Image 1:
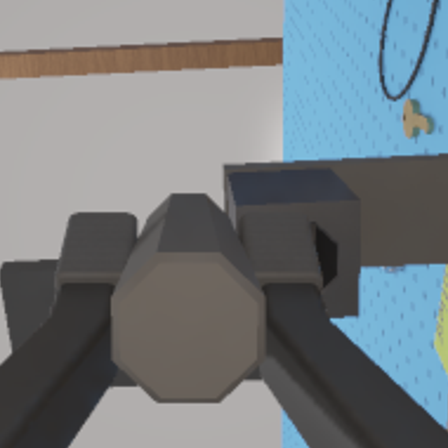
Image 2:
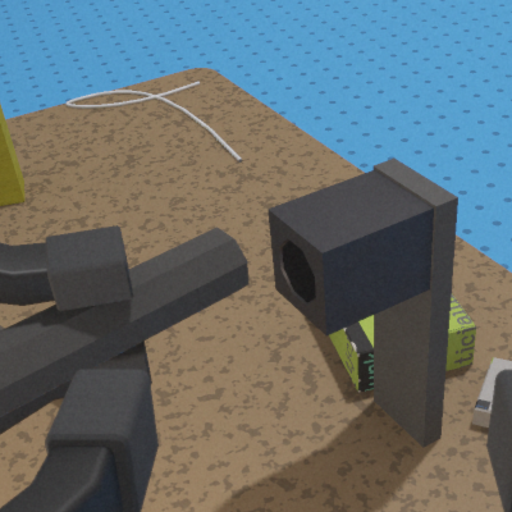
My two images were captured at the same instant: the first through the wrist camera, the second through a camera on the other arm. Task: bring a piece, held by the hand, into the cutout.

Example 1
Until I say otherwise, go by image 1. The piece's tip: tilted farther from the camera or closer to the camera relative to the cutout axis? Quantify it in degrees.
farther, 8°
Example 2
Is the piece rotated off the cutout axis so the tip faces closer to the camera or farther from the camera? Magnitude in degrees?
farther, 8°
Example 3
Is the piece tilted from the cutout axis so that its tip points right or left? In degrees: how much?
left, 2°
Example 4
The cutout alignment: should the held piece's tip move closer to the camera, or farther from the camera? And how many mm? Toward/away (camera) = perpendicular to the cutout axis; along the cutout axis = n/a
farther, 21.5 mm
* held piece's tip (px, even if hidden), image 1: (188, 232)
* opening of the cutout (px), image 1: (298, 262)
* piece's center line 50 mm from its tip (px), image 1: (188, 284)
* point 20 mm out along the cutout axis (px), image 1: (312, 292)
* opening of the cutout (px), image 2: (297, 272)
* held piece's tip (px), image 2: (230, 258)
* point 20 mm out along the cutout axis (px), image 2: (237, 297)
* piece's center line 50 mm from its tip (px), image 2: (47, 350)
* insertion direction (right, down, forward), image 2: [0.83, -0.39, 0.39]
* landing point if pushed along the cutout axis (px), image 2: (324, 221)
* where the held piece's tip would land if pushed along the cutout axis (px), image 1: (188, 199)
